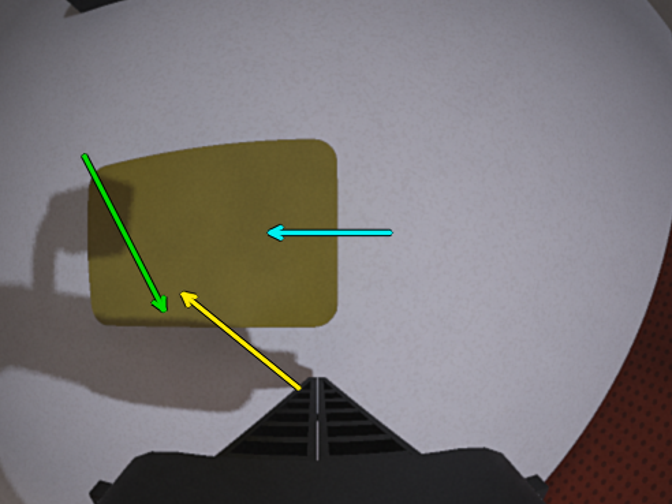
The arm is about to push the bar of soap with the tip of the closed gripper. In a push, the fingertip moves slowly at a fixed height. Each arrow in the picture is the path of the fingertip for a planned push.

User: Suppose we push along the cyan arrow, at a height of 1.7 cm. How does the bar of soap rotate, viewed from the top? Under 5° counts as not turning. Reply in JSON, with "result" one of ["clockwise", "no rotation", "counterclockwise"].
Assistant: {"result": "no rotation"}
